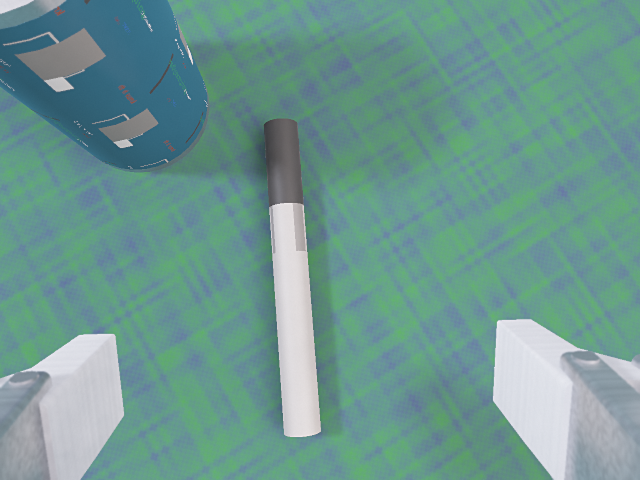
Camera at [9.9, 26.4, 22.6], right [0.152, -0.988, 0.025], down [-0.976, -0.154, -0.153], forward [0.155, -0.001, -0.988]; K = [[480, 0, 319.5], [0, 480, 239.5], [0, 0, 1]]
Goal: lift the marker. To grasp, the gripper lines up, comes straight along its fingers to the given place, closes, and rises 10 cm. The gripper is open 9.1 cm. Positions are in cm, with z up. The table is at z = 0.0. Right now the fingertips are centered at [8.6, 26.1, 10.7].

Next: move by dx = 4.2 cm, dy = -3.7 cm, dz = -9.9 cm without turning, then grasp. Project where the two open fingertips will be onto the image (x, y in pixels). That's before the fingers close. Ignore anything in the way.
[303, 266] and [500, 260]

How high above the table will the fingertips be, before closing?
0.7 cm

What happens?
A finger hits the marker on the way in.

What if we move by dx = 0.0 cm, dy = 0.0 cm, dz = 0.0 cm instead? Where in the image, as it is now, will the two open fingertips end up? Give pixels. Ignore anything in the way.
[119, 376] and [494, 362]

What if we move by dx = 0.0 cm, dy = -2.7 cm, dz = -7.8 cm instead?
[261, 361] and [486, 353]

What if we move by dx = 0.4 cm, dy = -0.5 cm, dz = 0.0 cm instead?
[143, 360] and [516, 346]
